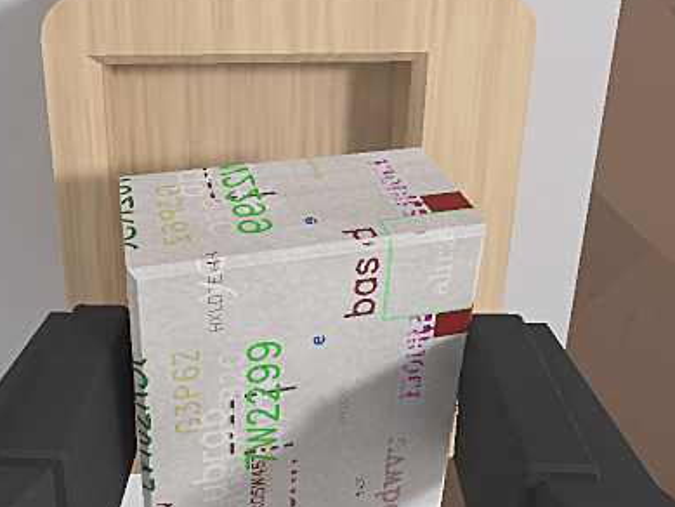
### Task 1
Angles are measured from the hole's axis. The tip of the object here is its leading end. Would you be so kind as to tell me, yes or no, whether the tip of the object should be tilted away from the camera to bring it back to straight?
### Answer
Yes
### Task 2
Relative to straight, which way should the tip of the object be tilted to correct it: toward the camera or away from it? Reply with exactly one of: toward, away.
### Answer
away
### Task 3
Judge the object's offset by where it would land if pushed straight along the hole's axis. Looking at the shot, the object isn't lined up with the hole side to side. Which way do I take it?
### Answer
Left
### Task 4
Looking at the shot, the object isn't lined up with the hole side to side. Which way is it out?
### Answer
Right
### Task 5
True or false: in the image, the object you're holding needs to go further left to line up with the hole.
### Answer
True
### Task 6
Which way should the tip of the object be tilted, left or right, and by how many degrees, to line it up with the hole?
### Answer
Right, 9 degrees
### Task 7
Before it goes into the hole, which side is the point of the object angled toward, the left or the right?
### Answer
It's angled toward the left.
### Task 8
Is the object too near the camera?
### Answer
No
